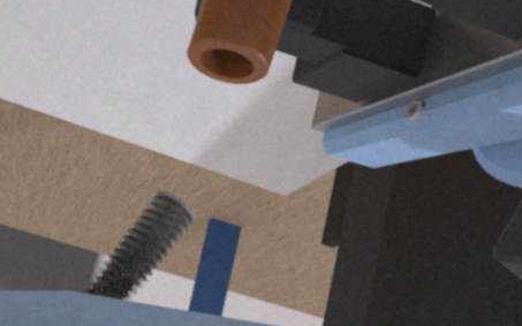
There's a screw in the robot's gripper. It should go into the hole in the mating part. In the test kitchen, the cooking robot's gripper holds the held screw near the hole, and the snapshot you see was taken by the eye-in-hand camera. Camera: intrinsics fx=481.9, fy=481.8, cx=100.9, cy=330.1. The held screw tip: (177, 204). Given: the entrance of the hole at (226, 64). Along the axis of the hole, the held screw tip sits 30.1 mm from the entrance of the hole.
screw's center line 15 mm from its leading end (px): (130, 264)
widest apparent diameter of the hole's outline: 55 px
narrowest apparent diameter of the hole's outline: 27 px
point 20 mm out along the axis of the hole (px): (195, 162)
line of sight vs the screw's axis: 77°
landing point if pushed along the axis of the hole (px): (226, 51)
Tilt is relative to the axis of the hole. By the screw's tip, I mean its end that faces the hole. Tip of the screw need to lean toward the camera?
Yes
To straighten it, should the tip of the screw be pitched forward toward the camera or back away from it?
The tip should be pitched forward toward the camera.
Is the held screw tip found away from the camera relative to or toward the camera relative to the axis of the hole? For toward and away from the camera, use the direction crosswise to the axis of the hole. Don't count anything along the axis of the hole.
toward
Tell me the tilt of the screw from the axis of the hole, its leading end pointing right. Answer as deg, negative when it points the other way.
21
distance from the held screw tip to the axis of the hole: 4.7 mm
